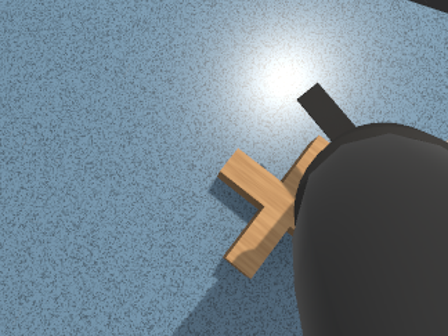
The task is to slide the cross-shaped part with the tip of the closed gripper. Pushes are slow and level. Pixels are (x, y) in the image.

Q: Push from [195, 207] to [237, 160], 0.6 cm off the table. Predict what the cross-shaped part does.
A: It slides, and turns clockwise by about 20° (seen from above).
